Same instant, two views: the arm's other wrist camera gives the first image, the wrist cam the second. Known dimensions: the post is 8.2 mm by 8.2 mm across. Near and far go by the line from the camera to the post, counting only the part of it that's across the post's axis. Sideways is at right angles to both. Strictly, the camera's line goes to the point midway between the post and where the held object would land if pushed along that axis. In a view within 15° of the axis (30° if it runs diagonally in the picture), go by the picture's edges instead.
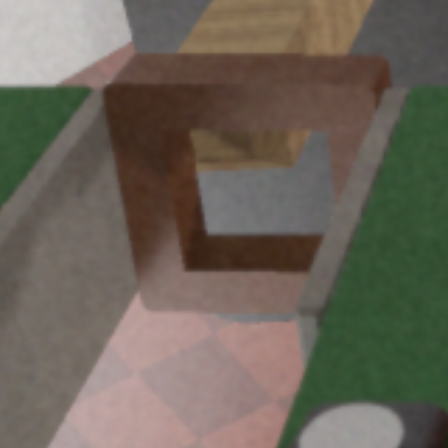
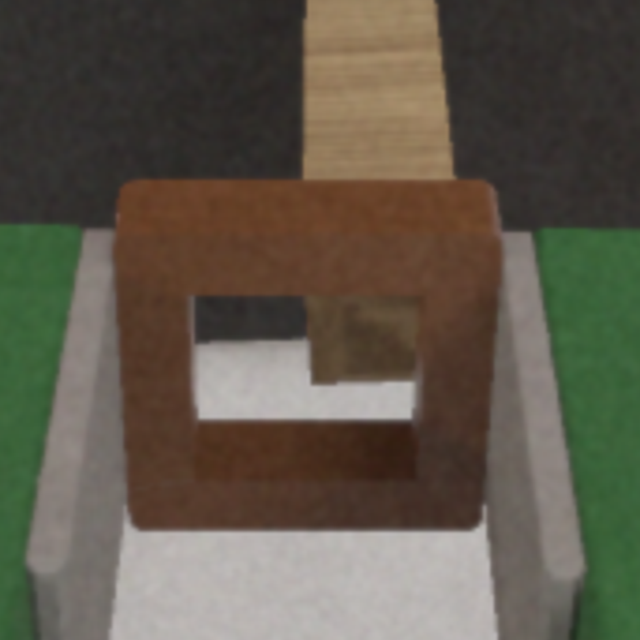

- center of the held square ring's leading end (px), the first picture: (274, 166)
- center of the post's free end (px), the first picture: (220, 136)
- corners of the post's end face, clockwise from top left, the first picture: (184, 112), (243, 109), (255, 159), (197, 162)
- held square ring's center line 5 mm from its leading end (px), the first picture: (253, 202)
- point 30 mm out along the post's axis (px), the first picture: (61, 414)
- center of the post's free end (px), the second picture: (385, 338)
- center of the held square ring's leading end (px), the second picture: (305, 331)
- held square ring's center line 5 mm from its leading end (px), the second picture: (306, 390)
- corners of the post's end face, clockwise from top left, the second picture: (342, 305), (425, 302), (426, 371), (345, 374)
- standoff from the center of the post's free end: 1.8 mm
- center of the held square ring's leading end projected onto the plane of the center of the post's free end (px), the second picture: (305, 313)
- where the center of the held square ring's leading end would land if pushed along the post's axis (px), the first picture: (280, 154)
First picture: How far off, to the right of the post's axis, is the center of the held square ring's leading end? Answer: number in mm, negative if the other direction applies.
4.3
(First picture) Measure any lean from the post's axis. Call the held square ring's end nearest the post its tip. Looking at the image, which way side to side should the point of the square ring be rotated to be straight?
Left
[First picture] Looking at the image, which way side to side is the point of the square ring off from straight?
Right
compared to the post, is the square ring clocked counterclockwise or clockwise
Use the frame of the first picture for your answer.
clockwise
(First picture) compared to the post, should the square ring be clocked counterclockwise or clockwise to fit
counterclockwise
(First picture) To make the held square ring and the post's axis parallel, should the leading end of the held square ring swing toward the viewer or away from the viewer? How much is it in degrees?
toward, 1°
